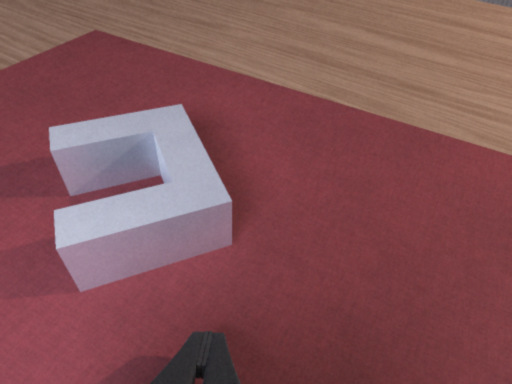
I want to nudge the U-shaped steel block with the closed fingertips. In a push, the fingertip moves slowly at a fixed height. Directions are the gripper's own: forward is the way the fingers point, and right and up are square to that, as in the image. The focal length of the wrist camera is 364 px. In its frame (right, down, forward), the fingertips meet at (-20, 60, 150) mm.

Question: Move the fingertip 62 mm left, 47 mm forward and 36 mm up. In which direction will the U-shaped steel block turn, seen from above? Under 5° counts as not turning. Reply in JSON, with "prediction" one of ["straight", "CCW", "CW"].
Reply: {"prediction": "CW"}
